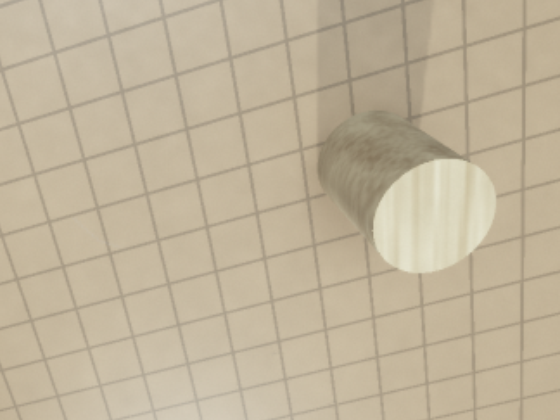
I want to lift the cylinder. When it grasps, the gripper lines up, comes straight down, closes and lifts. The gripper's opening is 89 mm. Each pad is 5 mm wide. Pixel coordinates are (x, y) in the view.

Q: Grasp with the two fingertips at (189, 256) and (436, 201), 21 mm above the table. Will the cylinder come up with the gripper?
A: No.
